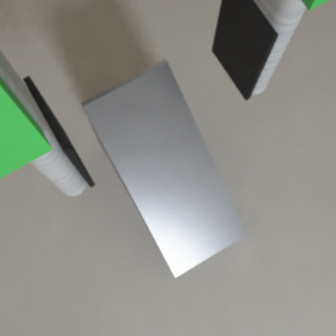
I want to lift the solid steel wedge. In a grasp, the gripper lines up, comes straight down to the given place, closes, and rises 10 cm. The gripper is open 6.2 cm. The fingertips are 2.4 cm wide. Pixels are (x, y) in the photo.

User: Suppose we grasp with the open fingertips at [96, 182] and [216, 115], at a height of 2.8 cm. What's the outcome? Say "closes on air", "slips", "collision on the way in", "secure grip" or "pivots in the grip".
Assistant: secure grip
